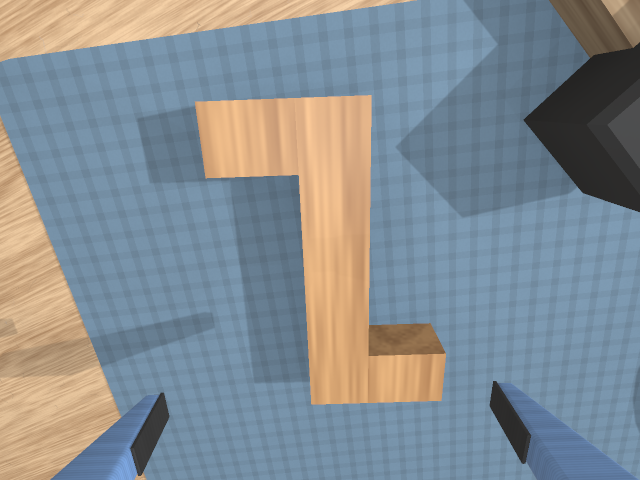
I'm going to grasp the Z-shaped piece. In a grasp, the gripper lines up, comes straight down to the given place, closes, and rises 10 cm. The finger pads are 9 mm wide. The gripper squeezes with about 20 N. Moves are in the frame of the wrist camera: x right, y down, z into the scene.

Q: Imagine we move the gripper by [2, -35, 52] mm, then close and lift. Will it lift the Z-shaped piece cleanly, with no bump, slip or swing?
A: Yes

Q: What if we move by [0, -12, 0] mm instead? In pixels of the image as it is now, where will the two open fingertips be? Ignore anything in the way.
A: [167, 360] and [490, 348]

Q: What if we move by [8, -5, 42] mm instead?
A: [231, 343] and [462, 334]
